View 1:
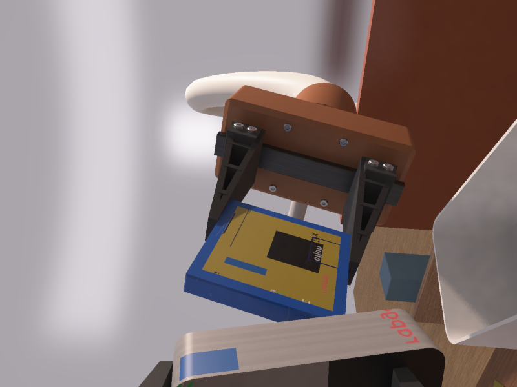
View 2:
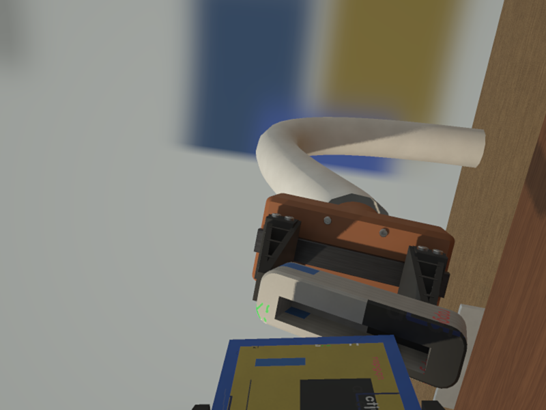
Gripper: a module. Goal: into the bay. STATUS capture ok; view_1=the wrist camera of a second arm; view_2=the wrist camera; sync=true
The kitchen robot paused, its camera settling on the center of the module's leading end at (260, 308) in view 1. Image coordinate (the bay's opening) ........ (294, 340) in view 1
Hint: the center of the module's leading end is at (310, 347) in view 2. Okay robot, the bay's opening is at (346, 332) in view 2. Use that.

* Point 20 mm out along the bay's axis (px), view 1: (281, 305)
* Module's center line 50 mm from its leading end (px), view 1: (285, 231)
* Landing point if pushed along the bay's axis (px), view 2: (321, 335)
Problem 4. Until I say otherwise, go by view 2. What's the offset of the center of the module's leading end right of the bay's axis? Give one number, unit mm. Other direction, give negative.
-9.8
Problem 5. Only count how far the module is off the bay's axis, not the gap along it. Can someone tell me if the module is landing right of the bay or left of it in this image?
It's landing left of it.
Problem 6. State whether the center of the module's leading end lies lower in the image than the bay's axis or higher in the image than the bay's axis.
Lower
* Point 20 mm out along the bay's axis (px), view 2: (332, 351)
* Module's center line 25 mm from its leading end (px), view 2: (313, 397)
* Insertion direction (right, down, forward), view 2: [0.40, -0.05, 0.91]
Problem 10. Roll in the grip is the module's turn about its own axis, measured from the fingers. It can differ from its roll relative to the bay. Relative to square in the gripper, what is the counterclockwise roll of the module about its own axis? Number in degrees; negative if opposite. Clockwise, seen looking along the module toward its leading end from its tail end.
0
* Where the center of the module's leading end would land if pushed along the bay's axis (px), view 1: (267, 332)
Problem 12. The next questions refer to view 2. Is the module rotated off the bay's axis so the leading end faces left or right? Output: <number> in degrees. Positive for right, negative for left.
-20
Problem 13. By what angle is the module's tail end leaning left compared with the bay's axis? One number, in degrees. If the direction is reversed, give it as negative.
-20
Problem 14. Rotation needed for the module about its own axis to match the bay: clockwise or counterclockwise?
Clockwise
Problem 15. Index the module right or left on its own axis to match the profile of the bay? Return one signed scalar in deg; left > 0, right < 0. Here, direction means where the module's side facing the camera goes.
-13
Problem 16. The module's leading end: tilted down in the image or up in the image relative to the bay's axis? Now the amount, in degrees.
Up, 14°
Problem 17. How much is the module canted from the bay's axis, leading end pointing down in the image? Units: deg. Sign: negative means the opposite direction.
-14
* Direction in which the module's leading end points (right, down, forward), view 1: [-0.23, 0.47, -0.85]
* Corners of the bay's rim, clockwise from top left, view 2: (279, 295), (431, 348), (424, 374), (274, 319)
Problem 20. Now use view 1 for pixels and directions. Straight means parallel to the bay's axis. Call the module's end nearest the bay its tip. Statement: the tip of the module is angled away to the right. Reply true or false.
false
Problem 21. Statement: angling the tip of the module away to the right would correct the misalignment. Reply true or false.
true
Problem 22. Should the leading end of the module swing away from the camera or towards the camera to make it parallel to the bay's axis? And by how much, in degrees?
Towards, 4°
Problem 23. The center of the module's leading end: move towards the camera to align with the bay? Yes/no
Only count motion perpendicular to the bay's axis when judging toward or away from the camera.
No
